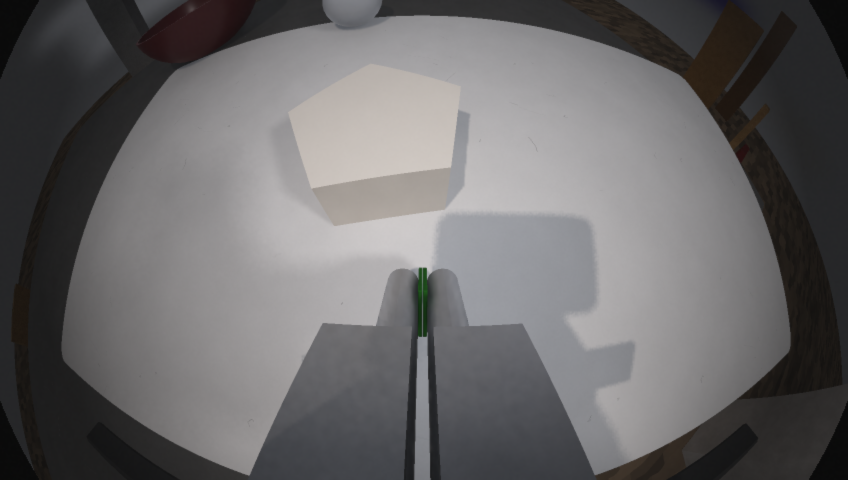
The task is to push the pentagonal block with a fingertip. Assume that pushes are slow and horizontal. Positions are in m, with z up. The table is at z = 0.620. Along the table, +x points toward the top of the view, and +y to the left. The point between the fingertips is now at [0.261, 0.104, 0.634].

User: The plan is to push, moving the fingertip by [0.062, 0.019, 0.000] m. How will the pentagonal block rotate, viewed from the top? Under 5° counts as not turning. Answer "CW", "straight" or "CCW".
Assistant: straight
